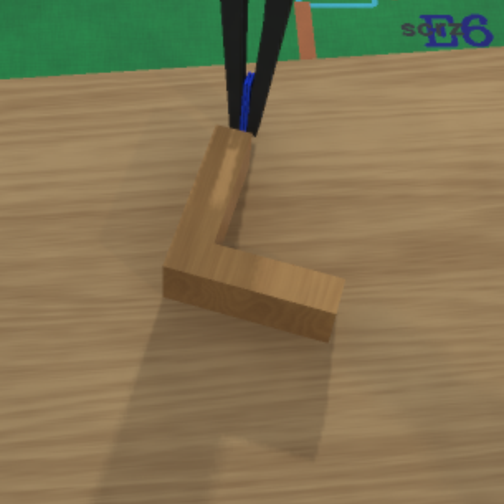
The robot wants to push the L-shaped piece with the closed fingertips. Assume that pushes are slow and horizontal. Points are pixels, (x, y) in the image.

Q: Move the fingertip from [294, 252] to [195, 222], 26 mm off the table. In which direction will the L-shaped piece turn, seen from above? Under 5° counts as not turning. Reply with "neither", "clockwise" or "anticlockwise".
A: neither
